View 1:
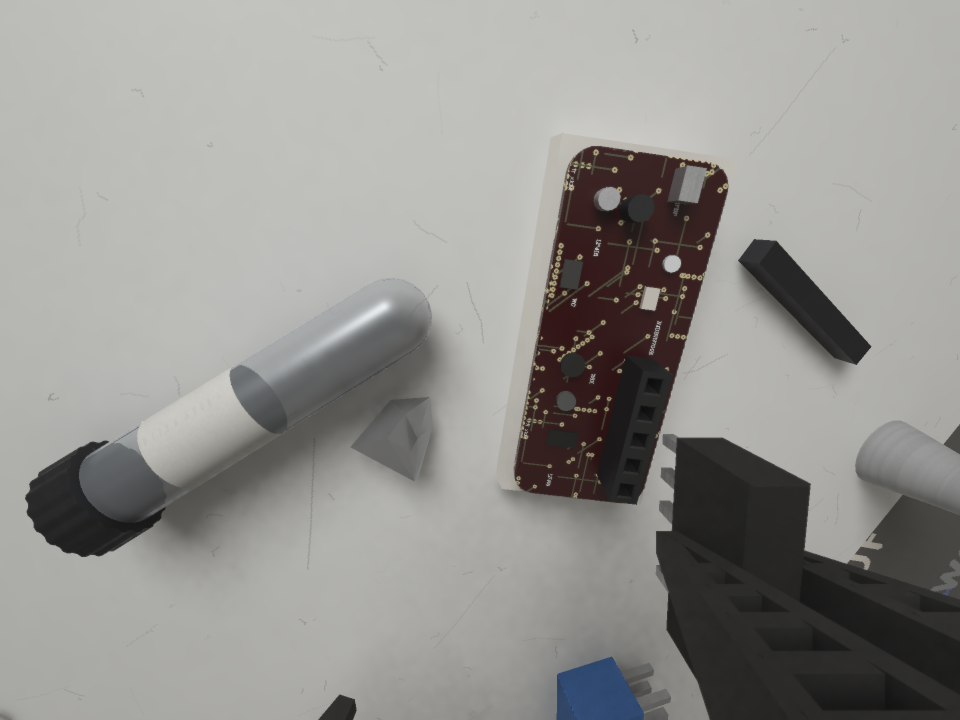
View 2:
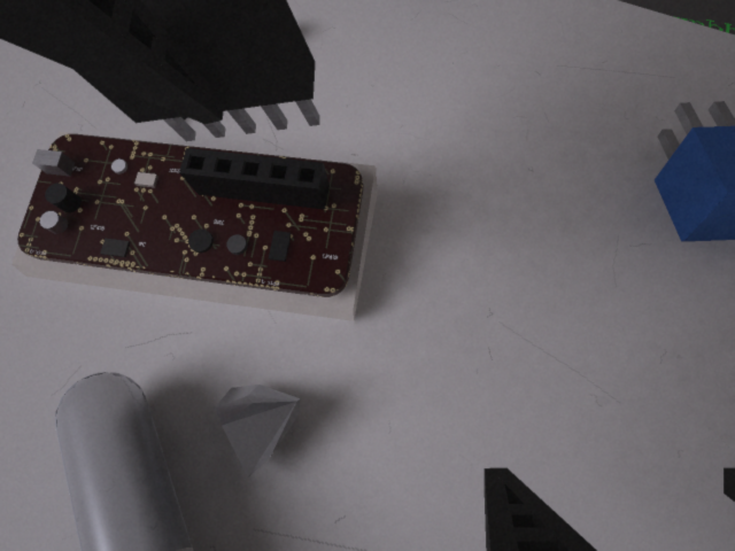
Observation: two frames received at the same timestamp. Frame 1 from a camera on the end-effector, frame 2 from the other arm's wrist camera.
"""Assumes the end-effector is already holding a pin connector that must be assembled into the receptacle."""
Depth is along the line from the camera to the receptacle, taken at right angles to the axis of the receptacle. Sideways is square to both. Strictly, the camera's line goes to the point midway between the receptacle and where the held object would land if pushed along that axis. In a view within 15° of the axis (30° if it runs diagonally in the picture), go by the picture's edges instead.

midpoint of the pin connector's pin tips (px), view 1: (664, 505)
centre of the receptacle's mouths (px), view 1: (639, 441)
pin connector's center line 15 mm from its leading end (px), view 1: (697, 539)
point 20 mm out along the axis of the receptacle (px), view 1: (670, 482)
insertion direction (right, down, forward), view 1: [0.00, -0.29, 0.96]
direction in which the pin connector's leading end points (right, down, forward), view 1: [-0.01, -0.12, 0.99]
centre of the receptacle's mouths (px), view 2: (250, 167)
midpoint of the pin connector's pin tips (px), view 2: (251, 129)
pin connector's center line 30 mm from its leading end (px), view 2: (177, 36)
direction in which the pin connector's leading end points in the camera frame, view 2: [0.22, 0.28, 0.93]
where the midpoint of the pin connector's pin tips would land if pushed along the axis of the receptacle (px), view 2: (271, 170)
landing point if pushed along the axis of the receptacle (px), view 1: (634, 460)
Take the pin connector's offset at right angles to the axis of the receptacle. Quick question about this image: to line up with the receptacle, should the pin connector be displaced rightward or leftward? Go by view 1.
It should be displaced rightward.
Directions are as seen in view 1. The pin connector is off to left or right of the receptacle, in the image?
Left
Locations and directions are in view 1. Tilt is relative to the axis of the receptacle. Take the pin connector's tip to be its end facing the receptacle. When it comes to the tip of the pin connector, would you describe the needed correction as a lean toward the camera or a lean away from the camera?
Toward
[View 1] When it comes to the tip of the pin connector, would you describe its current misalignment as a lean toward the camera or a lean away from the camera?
Away
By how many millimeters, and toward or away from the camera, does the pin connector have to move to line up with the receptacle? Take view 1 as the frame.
4.2 mm toward the camera.
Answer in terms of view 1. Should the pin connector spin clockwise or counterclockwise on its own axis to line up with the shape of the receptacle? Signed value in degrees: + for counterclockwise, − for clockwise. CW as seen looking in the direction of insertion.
-7.6
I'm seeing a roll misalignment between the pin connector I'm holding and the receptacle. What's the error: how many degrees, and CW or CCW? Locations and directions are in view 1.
7.6° CCW
